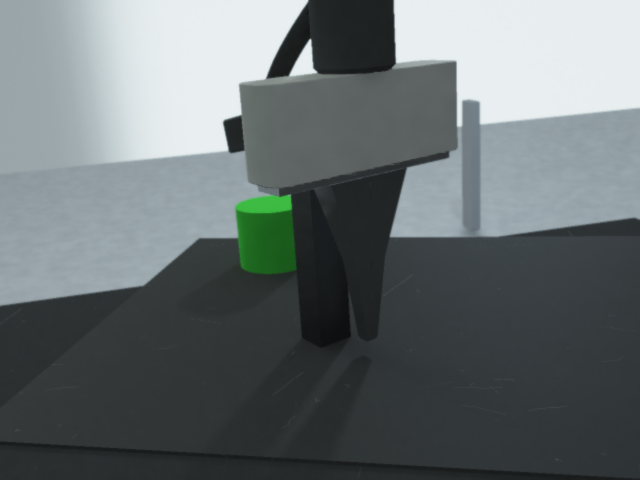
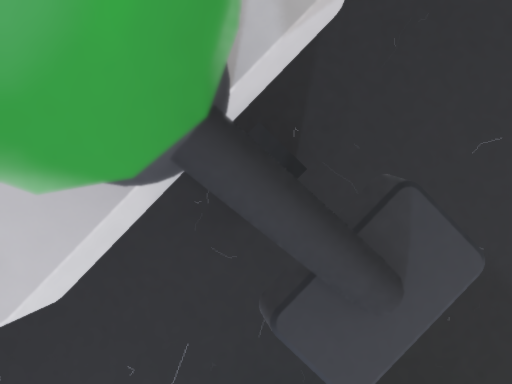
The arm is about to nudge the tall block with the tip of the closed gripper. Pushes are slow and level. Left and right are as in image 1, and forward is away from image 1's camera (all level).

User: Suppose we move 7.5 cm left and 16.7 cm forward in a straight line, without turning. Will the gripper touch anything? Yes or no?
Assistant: Yes
